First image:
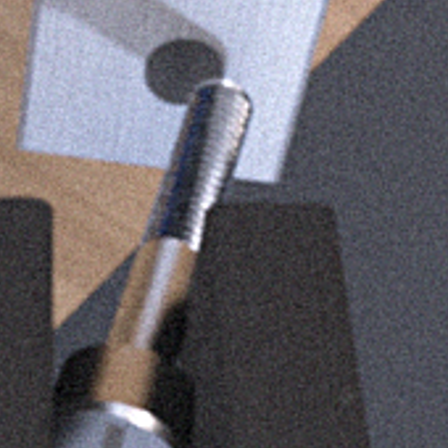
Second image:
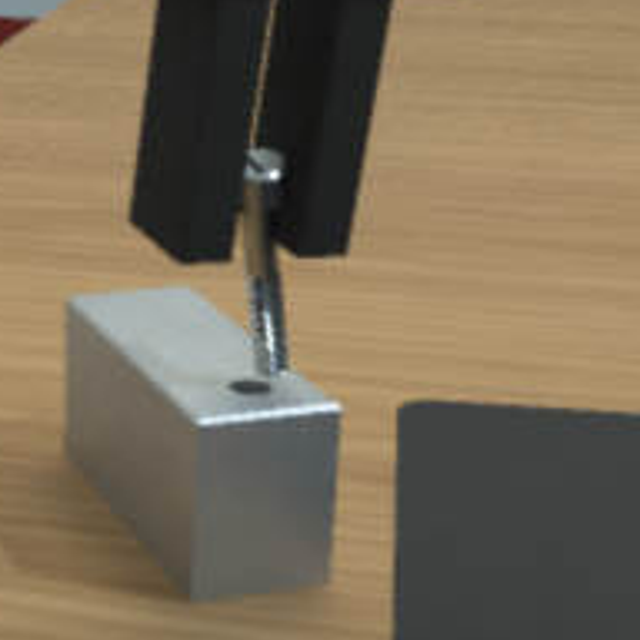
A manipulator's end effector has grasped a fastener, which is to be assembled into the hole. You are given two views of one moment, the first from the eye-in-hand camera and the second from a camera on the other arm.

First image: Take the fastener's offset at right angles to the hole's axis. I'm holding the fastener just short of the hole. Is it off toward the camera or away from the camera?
It's off away from the camera.
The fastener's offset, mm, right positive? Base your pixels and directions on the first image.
3.4 mm
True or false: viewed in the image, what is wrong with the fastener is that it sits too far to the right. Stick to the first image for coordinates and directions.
True
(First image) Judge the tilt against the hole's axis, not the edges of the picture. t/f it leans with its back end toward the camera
false
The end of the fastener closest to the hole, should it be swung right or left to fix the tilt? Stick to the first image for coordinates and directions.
It should be swung left.
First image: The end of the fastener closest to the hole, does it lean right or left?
It leans right.
